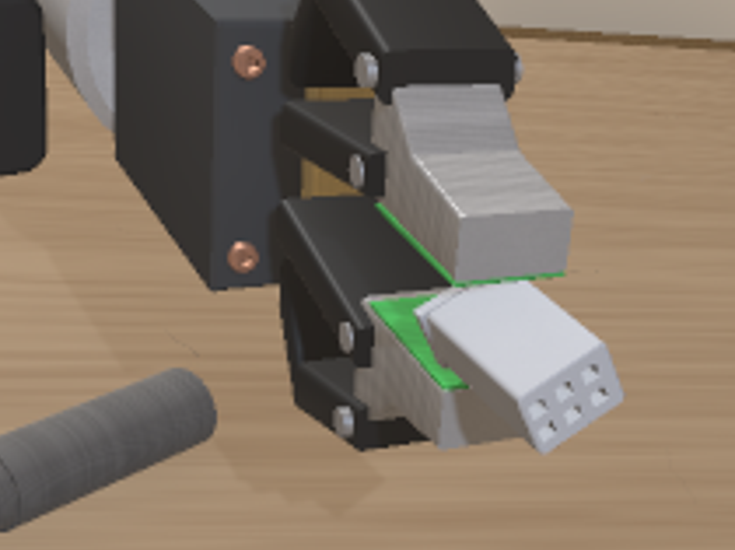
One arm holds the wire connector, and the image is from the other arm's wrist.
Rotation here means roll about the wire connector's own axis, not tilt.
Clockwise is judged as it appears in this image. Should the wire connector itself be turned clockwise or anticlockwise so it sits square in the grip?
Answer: clockwise
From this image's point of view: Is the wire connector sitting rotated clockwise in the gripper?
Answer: no
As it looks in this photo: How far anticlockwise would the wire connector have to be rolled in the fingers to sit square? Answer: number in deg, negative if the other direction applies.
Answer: -27
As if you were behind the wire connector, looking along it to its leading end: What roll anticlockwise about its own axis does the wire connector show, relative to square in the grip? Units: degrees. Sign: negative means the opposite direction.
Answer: -27
